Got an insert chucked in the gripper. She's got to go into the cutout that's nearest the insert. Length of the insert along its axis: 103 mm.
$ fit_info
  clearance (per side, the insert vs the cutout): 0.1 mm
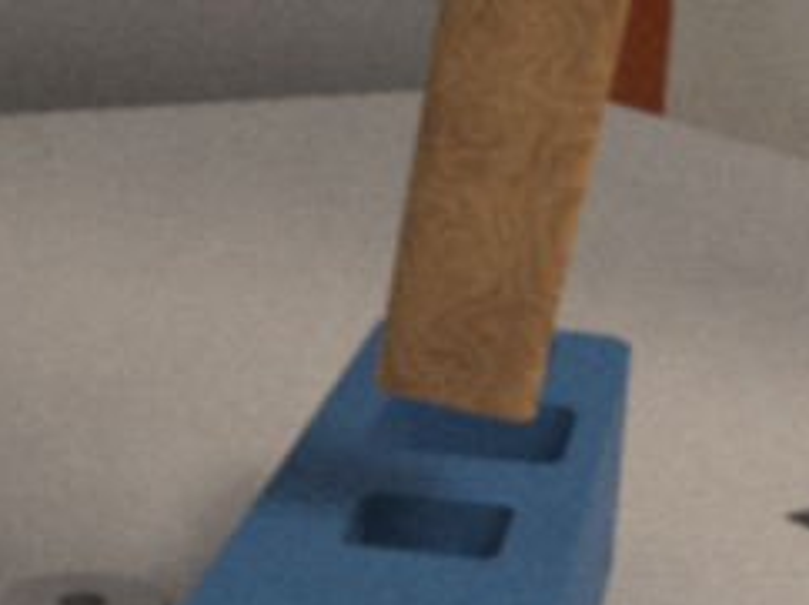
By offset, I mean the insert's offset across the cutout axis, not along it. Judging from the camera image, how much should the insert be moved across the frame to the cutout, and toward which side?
3.5 mm toward the left
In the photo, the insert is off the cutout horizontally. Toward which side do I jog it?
The left side
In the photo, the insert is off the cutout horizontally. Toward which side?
The right side
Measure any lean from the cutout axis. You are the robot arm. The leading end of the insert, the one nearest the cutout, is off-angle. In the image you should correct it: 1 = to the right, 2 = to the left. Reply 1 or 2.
1
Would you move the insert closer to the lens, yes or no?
Yes
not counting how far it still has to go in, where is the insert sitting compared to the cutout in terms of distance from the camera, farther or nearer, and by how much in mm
farther, 3.3 mm
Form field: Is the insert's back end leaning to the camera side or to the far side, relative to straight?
The back end leans 11° to the camera side.
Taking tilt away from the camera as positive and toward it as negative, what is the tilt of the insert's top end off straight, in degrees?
-11°
